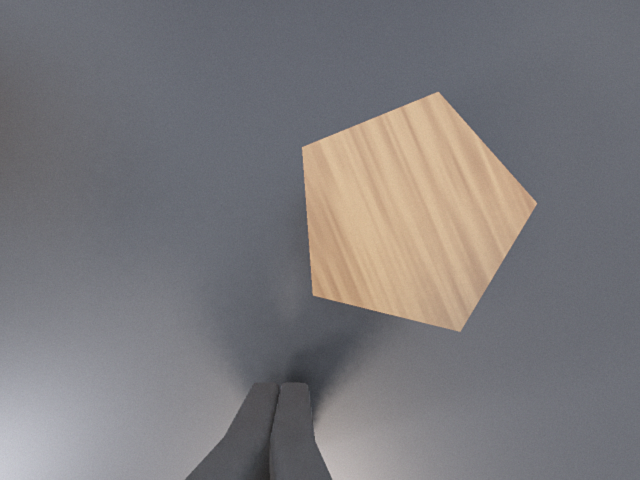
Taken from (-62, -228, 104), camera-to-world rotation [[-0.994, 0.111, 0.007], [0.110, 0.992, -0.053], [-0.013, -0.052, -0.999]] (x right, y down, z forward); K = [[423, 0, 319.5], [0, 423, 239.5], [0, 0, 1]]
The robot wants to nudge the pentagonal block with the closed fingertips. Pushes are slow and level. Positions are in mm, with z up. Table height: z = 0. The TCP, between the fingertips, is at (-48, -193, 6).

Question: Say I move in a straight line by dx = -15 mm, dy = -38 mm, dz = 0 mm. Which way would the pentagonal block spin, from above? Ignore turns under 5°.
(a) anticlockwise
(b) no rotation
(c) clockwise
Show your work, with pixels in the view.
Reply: The push goes from (280, 423) to (326, 250).
In the view, it goes mostly up.
The center of mass is at (392, 223). Projected to the push's height, it's at (383, 228).
The push's line passes left of the center of mass.
Pushing up, left of the center of mass, turns it clockwise.
Answer: c
